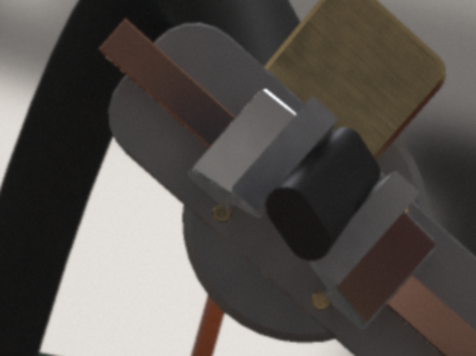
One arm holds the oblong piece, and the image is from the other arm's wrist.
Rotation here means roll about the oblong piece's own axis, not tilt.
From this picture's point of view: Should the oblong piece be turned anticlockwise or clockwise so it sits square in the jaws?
Anticlockwise
